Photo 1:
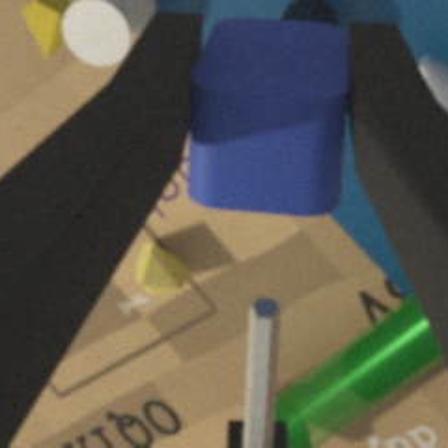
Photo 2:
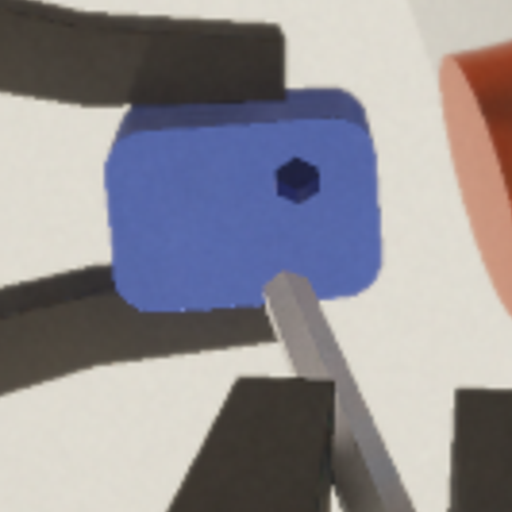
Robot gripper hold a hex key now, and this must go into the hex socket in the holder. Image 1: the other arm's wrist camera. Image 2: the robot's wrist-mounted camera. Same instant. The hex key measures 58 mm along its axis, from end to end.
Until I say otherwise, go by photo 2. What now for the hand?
Tilt the hex key's tail end 7° left, pivoting on its tip. Roll it 5° clockwise, as seen from its tail end. Move the hex key 1.5 mm right and 3.2 mm towards the camera. Then guide it straight in.
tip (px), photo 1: (265, 306)
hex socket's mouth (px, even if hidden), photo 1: (295, 140)
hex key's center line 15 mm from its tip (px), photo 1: (261, 382)
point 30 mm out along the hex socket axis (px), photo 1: (285, 317)
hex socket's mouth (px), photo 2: (297, 180)
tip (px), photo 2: (286, 293)
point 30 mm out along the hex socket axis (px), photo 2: (302, 269)
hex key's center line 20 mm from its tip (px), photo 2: (320, 374)
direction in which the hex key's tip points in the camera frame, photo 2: [-0.18, -0.23, 0.96]
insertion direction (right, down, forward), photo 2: [-0.05, -0.24, 0.97]
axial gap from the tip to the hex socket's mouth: 27.3 mm
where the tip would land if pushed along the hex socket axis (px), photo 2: (284, 209)
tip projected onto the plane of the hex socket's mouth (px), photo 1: (274, 143)
